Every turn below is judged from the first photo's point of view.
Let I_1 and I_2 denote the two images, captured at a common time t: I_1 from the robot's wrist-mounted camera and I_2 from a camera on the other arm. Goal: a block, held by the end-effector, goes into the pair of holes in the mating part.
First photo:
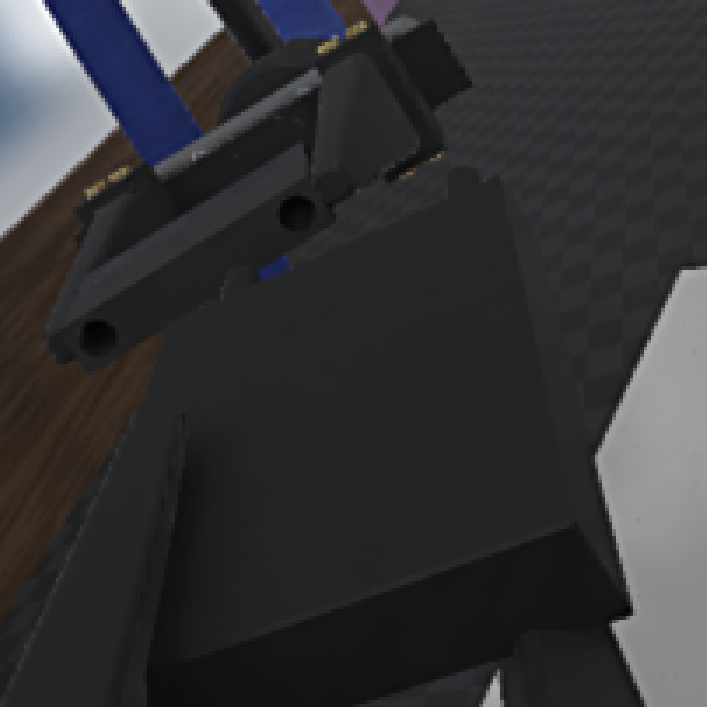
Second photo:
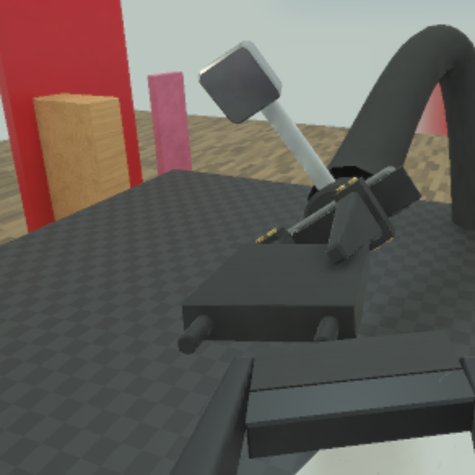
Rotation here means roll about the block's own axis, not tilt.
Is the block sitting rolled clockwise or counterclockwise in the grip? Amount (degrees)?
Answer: 30° counterclockwise
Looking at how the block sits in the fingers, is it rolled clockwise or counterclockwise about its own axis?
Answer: counterclockwise
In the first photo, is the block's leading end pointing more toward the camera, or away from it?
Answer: away
